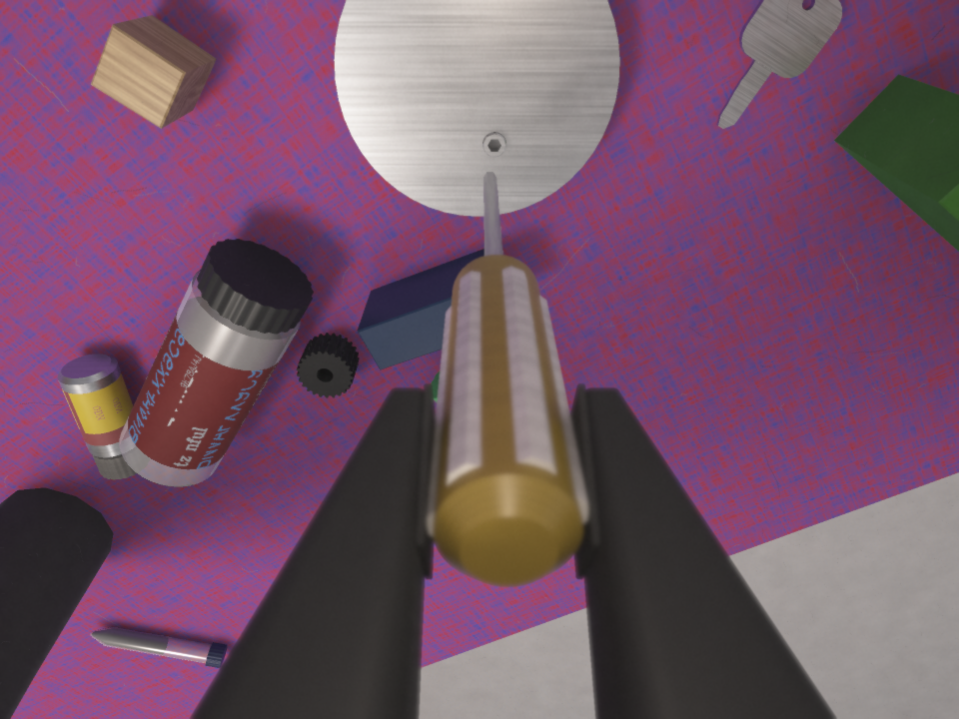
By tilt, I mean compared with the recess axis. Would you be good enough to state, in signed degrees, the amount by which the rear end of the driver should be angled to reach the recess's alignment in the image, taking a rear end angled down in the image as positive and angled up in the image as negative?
+2°
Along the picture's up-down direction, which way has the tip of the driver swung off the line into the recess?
Downward
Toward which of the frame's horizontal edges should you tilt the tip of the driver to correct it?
Toward the top edge
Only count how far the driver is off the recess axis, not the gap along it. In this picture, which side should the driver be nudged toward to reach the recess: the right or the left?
It should be nudged toward the right.
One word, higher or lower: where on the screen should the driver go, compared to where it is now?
higher
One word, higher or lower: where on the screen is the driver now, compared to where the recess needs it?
lower
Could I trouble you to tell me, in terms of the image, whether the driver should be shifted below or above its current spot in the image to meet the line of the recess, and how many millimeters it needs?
Above, 1 mm
